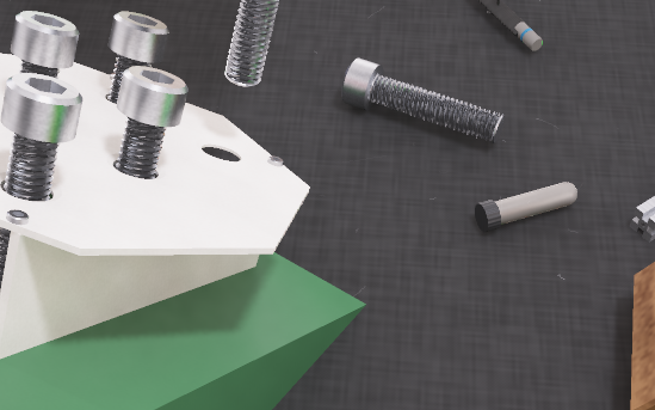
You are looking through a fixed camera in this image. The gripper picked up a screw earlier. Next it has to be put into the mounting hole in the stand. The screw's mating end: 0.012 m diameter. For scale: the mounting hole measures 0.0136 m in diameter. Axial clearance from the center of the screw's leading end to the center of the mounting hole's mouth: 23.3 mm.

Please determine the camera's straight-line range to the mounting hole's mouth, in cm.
33.8 cm
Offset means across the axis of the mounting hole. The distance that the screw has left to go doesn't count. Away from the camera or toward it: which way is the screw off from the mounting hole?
away
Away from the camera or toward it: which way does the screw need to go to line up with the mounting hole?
toward
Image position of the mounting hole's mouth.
[222, 150]
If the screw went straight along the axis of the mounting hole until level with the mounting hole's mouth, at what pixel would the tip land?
[223, 146]
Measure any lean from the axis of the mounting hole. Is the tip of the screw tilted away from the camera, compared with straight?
Yes
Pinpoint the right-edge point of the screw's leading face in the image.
[259, 83]
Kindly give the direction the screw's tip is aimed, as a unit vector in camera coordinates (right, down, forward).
[-0.25, 0.74, 0.63]
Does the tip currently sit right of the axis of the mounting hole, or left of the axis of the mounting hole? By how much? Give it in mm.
0.0 mm
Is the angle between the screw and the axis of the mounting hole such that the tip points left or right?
Right
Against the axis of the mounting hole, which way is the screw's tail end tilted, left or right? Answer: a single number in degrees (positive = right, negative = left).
-2
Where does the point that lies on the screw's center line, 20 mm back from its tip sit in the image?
[255, 19]
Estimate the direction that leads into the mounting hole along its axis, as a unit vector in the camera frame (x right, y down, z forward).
[-0.30, 0.83, 0.47]
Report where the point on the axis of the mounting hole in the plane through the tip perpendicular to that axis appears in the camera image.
[240, 82]
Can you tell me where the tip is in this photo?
[241, 78]
